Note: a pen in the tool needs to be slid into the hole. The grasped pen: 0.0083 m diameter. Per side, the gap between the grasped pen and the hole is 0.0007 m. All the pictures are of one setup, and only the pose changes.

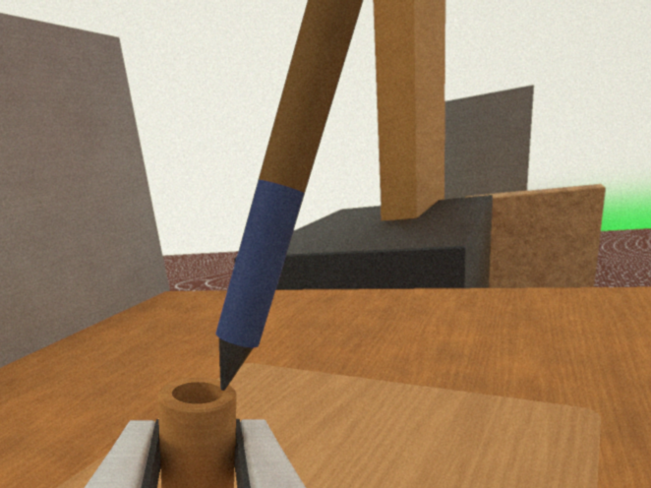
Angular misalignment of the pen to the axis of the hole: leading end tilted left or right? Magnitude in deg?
14° left
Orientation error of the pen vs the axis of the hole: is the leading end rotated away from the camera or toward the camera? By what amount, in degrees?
4° toward
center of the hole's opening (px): (197, 392)
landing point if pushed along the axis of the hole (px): (222, 391)
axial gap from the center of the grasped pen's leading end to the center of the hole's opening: 0.3 mm

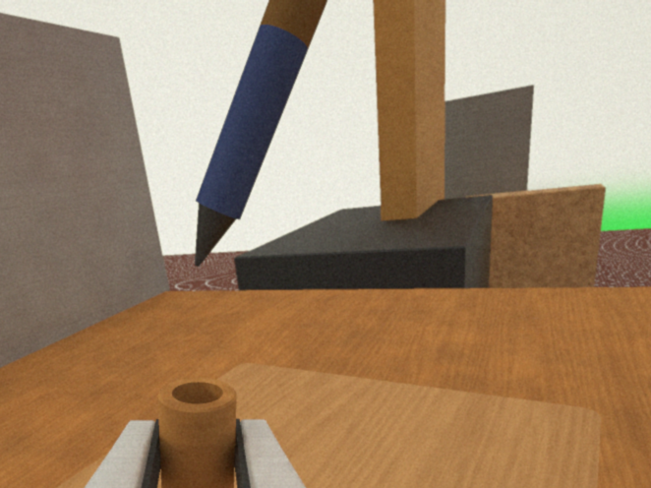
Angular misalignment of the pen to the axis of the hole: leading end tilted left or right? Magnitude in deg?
21° left
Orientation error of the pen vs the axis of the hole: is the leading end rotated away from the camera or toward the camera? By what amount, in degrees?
0°
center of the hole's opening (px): (197, 392)
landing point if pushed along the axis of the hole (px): (197, 384)
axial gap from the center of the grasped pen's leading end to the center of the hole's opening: 23.2 mm

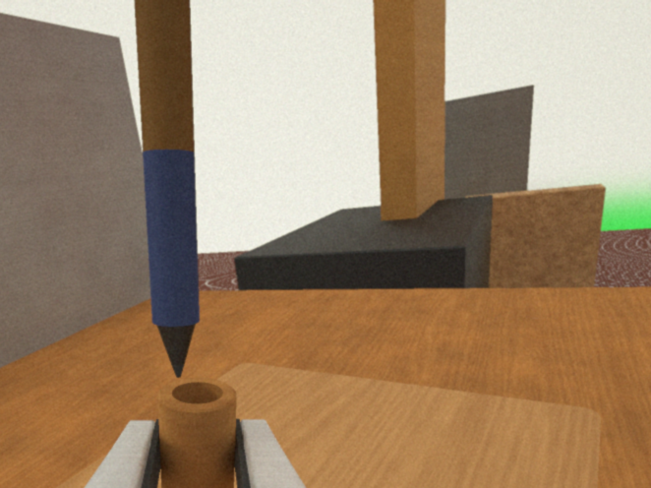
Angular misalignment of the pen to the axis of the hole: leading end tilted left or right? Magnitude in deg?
1° right
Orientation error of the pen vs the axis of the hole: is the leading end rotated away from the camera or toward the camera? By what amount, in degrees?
5° toward
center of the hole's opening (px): (197, 392)
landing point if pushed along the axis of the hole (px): (178, 396)
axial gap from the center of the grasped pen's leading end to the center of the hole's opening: 3.9 mm

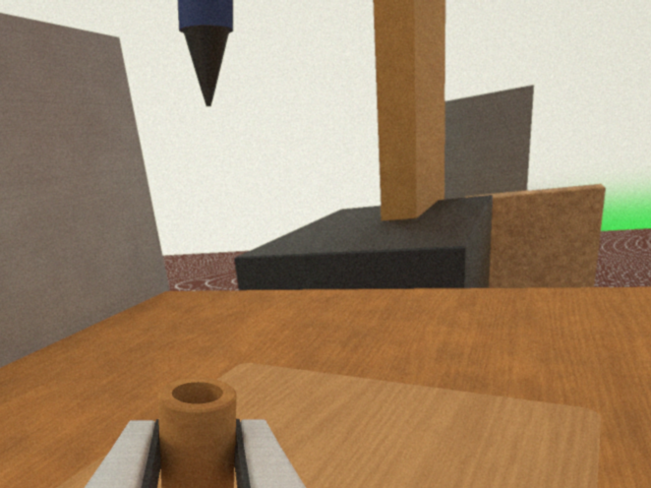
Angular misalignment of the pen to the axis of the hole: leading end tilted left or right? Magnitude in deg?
2° right
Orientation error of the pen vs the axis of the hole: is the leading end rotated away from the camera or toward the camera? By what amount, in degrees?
3° away
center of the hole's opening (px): (197, 392)
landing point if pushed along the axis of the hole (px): (207, 384)
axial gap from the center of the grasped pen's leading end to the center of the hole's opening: 48.8 mm
